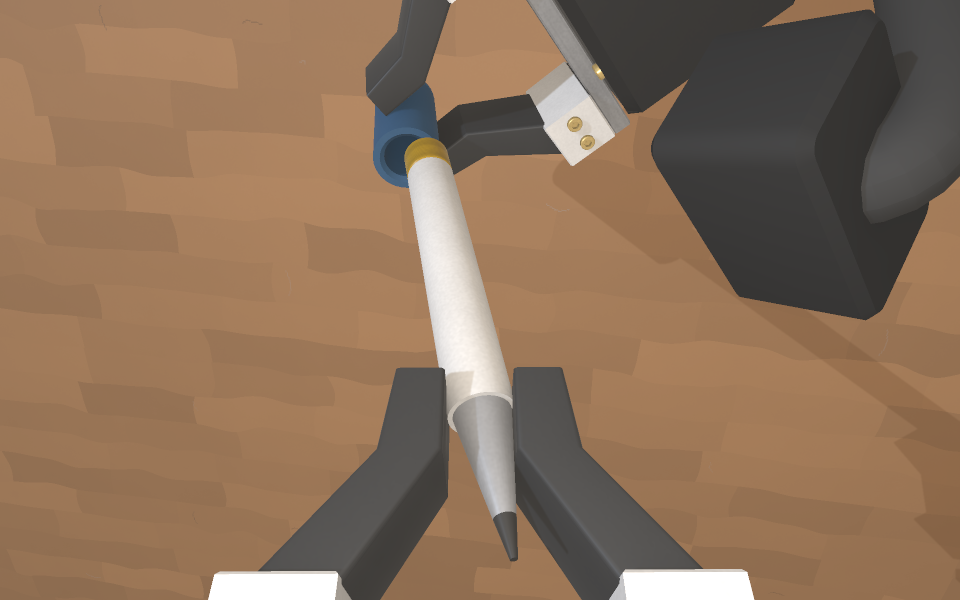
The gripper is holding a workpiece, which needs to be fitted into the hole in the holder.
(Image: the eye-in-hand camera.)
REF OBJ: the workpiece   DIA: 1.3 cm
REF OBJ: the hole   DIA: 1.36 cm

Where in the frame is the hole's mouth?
[407, 158]

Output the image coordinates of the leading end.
[425, 155]

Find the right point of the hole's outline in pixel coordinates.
[429, 157]

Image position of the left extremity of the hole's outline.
[384, 159]

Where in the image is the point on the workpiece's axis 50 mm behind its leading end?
[448, 259]

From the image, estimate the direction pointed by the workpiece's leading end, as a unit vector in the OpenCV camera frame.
[-0.17, -0.67, 0.73]

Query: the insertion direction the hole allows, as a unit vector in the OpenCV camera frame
[-0.10, -0.67, 0.73]

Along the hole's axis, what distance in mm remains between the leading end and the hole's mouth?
0.5 mm

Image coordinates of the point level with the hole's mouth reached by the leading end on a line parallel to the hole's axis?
[425, 155]

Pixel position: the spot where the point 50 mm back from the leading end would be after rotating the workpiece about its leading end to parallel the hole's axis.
[434, 261]

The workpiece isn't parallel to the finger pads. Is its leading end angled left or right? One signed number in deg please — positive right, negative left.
-10

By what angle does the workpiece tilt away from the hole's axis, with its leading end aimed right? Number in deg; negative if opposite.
-4

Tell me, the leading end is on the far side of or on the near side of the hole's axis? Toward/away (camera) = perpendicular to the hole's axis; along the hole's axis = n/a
near side

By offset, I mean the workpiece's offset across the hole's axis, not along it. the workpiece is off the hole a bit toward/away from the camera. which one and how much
toward, 1.0 mm
